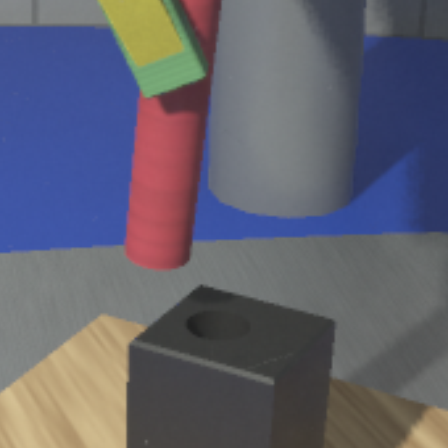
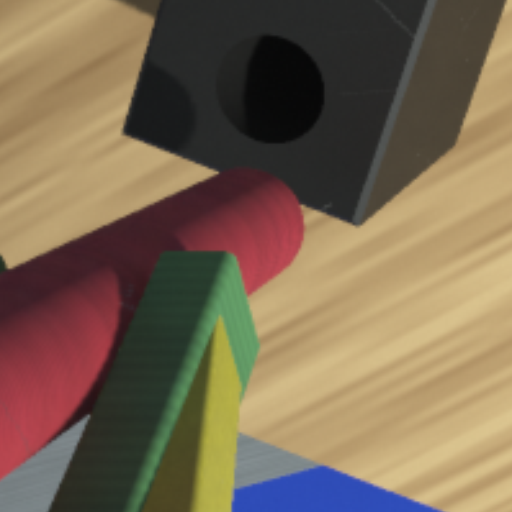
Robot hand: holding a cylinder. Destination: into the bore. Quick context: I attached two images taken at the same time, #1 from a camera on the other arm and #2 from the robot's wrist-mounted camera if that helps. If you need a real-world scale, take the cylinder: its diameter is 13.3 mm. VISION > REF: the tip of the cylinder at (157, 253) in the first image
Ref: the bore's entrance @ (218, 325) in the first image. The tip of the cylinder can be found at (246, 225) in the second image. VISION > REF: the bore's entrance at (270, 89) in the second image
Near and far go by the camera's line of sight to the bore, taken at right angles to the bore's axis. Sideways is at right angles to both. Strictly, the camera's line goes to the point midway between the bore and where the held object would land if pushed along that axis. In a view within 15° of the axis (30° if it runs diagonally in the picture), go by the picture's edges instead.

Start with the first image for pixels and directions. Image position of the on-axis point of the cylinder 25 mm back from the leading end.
(169, 141)
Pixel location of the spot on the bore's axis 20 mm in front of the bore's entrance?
(222, 237)
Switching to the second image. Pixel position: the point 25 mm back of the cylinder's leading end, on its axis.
(167, 271)
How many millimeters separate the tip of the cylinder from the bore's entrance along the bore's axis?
16.5 mm
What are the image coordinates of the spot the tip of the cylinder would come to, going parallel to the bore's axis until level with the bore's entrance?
(296, 190)
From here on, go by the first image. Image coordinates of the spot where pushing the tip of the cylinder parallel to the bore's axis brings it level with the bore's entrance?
(155, 325)
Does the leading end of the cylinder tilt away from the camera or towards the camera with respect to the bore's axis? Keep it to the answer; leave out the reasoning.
Away
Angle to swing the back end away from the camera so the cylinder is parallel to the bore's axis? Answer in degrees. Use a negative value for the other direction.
5
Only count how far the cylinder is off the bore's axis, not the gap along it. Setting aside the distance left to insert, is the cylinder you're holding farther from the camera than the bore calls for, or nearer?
Nearer
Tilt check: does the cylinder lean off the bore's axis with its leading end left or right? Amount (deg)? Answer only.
4 deg left
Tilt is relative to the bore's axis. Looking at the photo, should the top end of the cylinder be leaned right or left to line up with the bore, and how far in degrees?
Left, 4°
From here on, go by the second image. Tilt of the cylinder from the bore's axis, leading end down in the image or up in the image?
Down
